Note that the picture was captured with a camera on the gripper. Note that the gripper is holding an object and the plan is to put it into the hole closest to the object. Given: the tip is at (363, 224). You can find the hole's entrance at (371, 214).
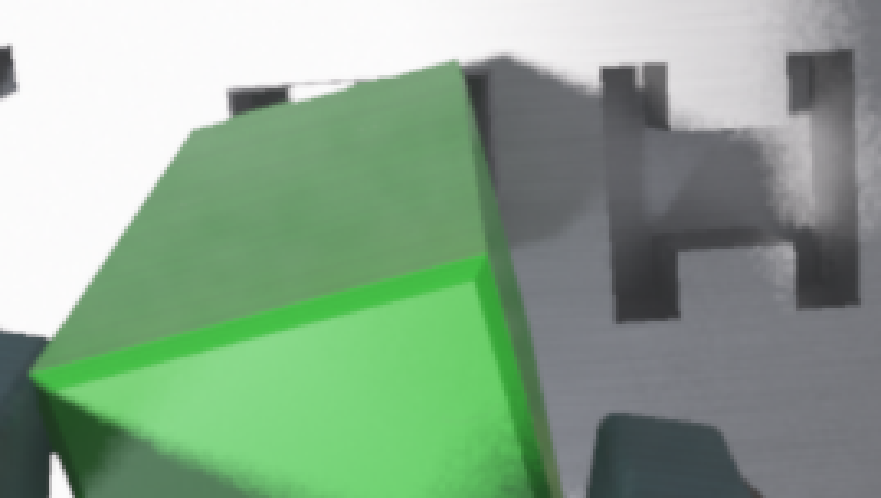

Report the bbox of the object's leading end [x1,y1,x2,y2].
[206, 69, 514, 371]
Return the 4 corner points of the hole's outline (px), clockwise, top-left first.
(229, 91), (487, 74), (507, 331), (257, 350)
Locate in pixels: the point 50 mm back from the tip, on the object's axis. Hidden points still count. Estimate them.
(349, 335)
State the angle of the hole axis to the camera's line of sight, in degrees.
4°
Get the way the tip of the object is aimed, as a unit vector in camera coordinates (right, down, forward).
[-0.08, -0.39, 0.92]
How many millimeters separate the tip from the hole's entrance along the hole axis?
Can't tell exactly when looking along the axis: probably 14 to 40 mm. A look from the side would settle it.
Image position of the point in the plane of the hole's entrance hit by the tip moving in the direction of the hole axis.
(369, 212)
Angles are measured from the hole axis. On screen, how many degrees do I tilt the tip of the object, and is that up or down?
7°, down
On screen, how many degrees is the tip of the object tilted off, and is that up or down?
7°, up
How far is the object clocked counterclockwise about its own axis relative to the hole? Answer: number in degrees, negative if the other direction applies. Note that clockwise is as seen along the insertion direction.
11
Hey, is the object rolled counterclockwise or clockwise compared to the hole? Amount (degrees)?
counterclockwise, 11°
